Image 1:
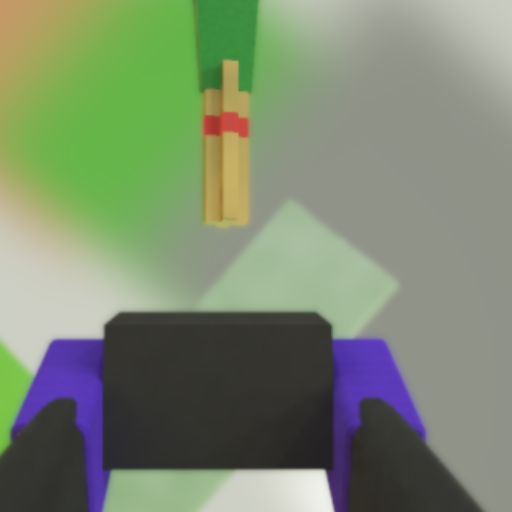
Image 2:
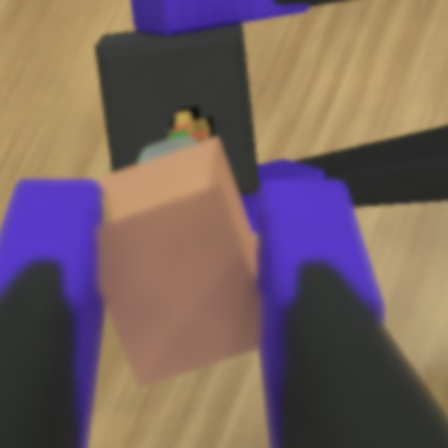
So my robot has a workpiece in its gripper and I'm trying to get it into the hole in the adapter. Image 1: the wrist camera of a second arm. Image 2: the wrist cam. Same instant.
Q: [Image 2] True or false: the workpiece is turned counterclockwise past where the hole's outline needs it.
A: True
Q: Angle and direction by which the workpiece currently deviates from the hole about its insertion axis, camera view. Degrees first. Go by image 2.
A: 13° counterclockwise
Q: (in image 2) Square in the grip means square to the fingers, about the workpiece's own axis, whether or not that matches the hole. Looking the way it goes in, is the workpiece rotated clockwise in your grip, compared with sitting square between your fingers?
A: No
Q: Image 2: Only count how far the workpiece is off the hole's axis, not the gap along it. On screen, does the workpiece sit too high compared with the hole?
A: Yes
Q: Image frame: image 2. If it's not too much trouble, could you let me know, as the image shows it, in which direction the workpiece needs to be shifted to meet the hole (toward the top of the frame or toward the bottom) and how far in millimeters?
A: Toward the bottom of the frame, 1.9 mm
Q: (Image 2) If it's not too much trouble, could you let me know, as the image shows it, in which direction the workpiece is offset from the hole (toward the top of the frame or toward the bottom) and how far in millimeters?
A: Toward the top of the frame, 1.9 mm
